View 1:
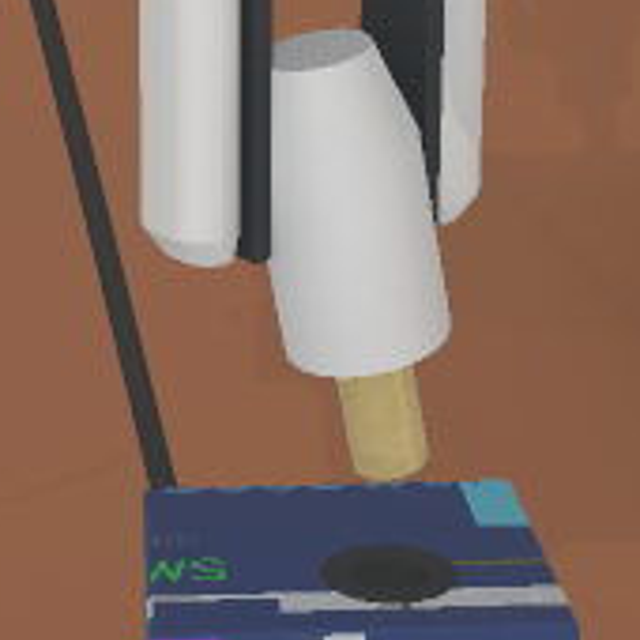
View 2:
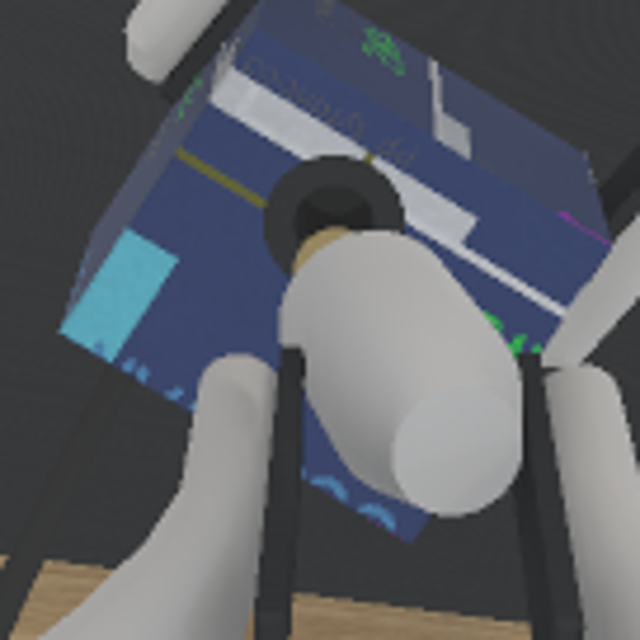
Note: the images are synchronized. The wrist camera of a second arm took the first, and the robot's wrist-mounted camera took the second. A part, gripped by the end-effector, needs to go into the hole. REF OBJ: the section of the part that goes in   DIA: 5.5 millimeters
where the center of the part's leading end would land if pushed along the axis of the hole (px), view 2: (333, 224)
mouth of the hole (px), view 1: (389, 573)

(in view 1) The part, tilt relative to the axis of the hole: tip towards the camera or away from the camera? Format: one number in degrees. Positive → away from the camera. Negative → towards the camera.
9

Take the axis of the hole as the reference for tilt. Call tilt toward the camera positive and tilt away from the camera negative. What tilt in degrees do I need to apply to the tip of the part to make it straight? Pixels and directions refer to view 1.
+9°
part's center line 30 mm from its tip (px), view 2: (446, 433)
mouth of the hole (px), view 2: (334, 223)
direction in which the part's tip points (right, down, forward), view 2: [-0.24, -0.15, 0.96]
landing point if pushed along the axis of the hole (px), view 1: (389, 573)
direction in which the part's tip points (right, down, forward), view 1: [0.18, 0.89, 0.43]
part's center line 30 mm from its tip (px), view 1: (321, 85)
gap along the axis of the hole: 8 mm
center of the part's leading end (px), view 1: (392, 469)
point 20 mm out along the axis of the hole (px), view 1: (396, 315)
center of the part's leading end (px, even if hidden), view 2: (331, 263)

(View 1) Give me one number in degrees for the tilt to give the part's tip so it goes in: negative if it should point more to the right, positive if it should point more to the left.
+10°

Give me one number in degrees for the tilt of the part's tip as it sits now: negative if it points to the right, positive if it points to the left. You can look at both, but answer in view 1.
-10°
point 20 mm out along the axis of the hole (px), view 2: (328, 324)
